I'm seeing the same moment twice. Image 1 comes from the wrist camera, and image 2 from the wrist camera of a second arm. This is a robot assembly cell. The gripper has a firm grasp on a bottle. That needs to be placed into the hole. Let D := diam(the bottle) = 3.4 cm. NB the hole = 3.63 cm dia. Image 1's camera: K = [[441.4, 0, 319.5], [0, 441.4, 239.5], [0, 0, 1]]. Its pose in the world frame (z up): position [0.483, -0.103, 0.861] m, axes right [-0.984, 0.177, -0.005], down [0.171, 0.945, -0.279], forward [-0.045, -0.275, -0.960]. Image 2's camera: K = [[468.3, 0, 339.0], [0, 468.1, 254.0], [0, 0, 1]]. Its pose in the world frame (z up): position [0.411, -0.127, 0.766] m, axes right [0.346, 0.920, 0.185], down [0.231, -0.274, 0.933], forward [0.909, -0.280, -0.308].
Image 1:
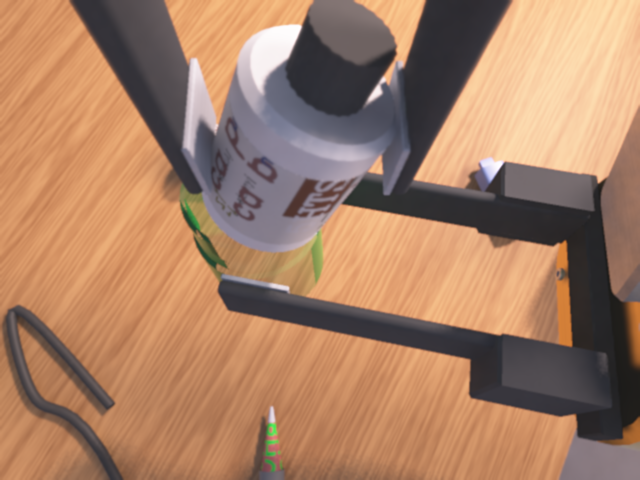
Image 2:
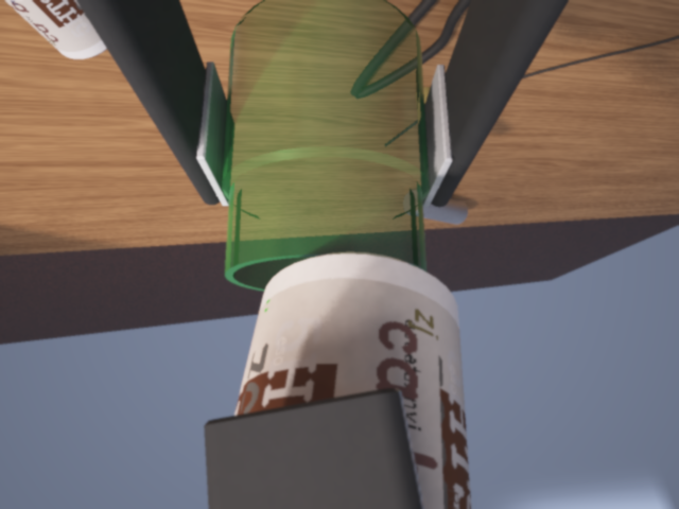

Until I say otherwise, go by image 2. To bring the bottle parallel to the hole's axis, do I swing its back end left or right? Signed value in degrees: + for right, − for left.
6
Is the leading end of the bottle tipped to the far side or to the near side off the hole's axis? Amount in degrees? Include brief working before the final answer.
If it were straight, the bottle would be seen about 82° from end-on
It's seen about 58° from end-on
Its back end leans 82 - 58 = 24° to the near side, so its leading end points to the far side
Answer: far side, 24°
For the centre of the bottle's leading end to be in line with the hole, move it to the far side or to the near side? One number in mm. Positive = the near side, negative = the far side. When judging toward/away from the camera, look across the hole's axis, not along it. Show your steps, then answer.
Image 2: leading end at (359, 304), hole at (326, 278)
Image 1: leading end at (264, 198), hole at (246, 189)
Let g be the gap along the axis, d the offset away from image 2's camera, and s the offset to the right in image 2
s ≈ 6.2 mm
In image 2 it looks 4.6 mm out along the axis: 0.98 g + 0.2 d - 0.01 s = 4.6
In image 1 it looks 3.7 mm across the axis (right is positive): -0.87 d - 0.49 s = 3.7
Solving: g = 6.3 mm, d = -7.7 mm
Answer: -7.7
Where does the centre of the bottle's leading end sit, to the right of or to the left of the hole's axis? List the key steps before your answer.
Leading end at (359, 304), hole at (326, 278)
Gap along the axis ≈ 6.4 mm
Pushed straight in, it lands at (359, 270)
Its miss has a component of 32.8 px right
Scale that way ≈ 5.25 px/mm
Offset = 32.8 / 5.25 = 6.2 mm
Answer: right
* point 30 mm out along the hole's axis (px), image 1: (222, 117)
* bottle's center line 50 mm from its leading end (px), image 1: (341, 53)
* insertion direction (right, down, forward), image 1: [0.04, 0.45, 0.89]
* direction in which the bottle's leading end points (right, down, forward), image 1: [-0.38, 0.45, 0.81]
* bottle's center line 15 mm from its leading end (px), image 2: (353, 384)
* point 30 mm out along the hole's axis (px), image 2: (326, 440)
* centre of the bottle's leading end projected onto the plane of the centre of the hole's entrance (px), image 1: (267, 210)
